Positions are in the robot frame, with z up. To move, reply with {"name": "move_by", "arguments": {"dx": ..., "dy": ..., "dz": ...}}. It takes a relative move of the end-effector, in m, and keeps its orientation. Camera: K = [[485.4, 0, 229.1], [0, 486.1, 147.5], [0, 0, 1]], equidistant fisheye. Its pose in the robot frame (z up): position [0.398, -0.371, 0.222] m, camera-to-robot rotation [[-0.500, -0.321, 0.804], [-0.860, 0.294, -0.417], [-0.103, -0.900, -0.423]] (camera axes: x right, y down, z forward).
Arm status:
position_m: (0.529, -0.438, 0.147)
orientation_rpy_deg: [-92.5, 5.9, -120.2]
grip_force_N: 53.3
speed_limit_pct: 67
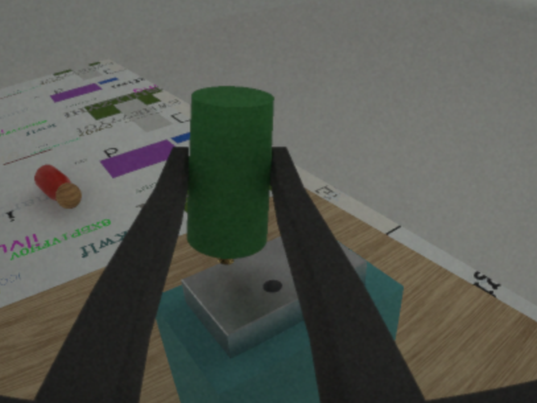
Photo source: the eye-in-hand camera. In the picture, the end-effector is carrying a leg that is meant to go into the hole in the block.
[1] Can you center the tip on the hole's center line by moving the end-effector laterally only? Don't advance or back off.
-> {"name": "move_by", "arguments": {"dx": -0.017, "dy": -0.009, "dz": 0.000}}
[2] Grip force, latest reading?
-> 53.3 N
